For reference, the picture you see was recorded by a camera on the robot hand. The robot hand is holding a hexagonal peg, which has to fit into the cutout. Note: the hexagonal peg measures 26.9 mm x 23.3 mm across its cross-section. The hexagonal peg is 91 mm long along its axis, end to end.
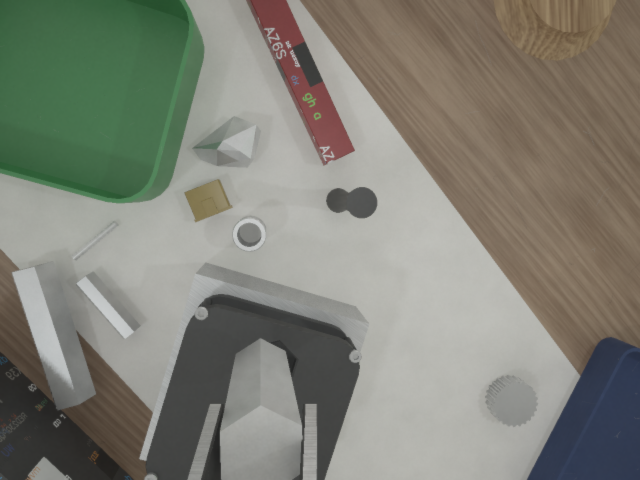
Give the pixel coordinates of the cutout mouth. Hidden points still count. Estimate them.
(271, 366)
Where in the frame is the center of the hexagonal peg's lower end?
(261, 366)
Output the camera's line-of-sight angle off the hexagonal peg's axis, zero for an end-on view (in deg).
15
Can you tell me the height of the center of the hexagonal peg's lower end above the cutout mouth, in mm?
28.1
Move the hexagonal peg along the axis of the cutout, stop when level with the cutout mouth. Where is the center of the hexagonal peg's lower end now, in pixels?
(261, 347)
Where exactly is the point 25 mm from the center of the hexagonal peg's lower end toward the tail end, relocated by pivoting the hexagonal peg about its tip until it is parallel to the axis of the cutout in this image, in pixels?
(260, 387)
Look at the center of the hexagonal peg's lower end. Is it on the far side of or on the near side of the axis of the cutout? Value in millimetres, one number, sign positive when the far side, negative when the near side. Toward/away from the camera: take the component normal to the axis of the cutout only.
-10.2
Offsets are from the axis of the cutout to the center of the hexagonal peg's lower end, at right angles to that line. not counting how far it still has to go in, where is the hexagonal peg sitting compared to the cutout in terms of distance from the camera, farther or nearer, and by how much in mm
nearer, 10.2 mm
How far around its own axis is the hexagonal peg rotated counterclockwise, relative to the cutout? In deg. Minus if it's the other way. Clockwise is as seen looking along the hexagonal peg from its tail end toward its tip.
19
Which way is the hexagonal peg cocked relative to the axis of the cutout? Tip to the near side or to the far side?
far side
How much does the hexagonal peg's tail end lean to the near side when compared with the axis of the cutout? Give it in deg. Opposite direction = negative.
5
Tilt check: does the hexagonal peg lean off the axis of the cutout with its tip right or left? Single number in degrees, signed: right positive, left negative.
-1
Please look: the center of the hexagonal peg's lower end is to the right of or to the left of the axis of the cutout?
left
